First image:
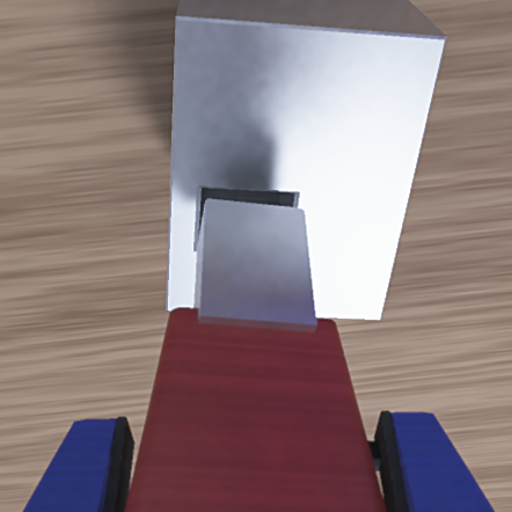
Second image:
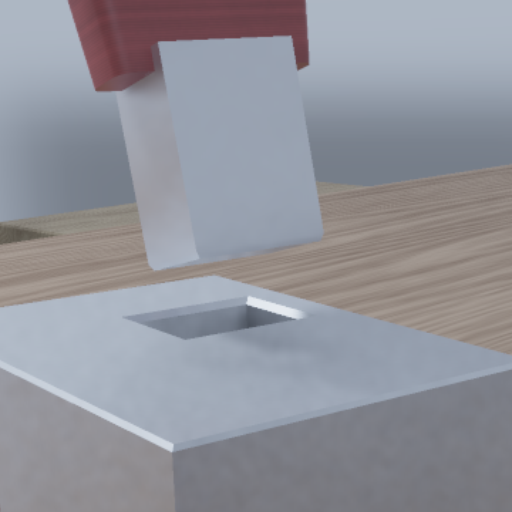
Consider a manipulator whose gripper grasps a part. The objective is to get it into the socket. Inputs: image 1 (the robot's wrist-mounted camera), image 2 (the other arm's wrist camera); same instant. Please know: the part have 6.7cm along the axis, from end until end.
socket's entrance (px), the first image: [245, 222]
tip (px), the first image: [249, 226]
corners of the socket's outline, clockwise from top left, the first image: [201, 189], [295, 195], [287, 253], [197, 248]
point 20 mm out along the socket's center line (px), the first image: [248, 279]
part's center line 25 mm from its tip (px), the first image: [251, 333]
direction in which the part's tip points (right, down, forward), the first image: [-0.02, -0.67, 0.74]
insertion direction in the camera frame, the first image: [-0.04, -0.46, 0.89]
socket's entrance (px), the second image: [218, 316]
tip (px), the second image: [236, 256]
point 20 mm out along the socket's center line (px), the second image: [213, 173]
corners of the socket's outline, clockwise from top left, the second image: [130, 317], [246, 298], [307, 315], [187, 337]
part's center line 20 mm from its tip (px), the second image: [210, 107]
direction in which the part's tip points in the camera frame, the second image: [0.17, 0.97, 0.18]
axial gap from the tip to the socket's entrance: 9 mm
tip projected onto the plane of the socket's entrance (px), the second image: [238, 322]
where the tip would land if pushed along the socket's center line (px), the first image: [247, 202]
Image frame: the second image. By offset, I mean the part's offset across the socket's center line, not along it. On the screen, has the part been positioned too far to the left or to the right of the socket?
It has been positioned too far to the right.
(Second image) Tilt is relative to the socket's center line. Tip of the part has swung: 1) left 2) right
2
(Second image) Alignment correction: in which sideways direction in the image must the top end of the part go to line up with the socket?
Right
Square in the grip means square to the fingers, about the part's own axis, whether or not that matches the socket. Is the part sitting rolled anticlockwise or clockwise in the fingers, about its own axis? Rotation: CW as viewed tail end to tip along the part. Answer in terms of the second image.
clockwise
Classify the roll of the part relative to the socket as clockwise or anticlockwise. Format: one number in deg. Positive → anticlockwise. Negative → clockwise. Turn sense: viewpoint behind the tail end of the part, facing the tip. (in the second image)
-4.2
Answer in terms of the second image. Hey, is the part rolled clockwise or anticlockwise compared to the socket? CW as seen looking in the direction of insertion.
clockwise
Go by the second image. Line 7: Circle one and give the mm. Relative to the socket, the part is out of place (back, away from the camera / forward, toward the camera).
Forward, toward the camera, 4 mm
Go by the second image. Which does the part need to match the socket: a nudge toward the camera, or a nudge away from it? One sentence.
It needs a nudge away from the camera.
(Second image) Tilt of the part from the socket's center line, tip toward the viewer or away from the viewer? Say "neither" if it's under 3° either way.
toward
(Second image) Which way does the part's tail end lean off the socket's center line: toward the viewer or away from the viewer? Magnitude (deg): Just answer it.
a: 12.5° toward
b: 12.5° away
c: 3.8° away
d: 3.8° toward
b
